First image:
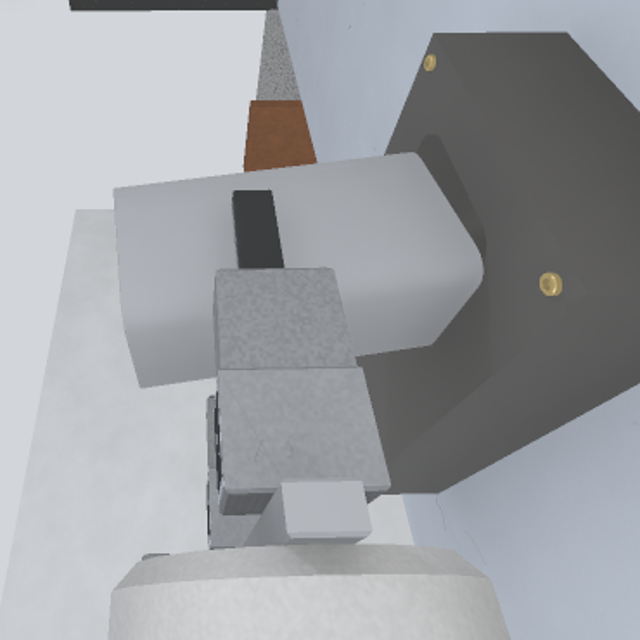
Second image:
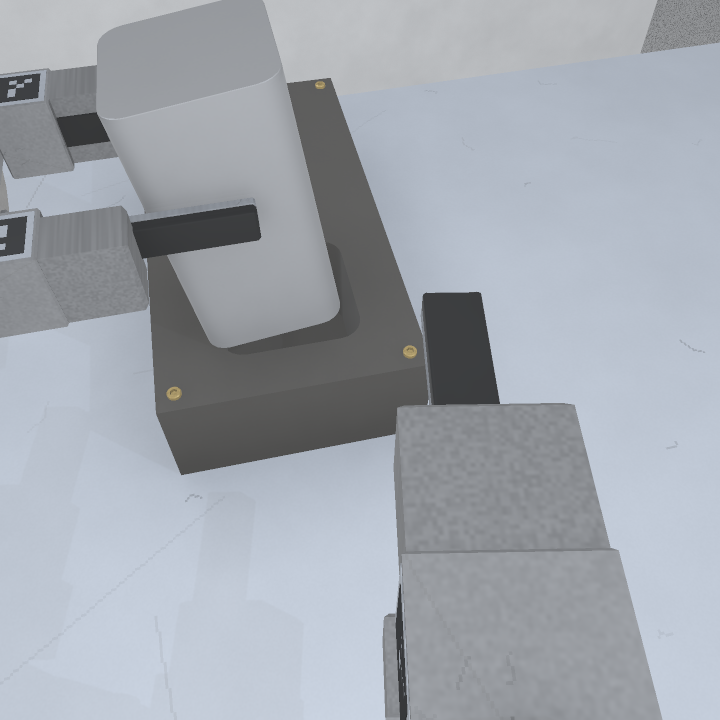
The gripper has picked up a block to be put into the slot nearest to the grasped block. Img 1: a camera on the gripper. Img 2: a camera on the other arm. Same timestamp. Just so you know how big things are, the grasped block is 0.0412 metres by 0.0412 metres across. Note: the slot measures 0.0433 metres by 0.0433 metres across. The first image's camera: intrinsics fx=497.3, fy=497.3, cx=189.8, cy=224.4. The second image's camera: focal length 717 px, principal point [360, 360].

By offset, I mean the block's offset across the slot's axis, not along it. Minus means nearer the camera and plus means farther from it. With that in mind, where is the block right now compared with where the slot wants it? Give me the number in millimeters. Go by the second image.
+1 mm
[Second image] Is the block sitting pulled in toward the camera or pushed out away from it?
Pushed out away from the camera, 1 mm.
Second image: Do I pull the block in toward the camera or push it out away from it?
Pull it in toward the camera, 1 mm.
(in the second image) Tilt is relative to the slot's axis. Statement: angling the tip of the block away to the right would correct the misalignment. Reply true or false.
false
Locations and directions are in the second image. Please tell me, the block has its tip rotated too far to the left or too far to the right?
Too far to the right.
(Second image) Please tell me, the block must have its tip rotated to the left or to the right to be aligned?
To the left.
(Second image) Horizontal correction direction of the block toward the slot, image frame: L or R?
R
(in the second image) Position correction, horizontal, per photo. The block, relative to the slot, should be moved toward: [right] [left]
Right
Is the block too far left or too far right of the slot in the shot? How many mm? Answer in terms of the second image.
Left, 5 mm
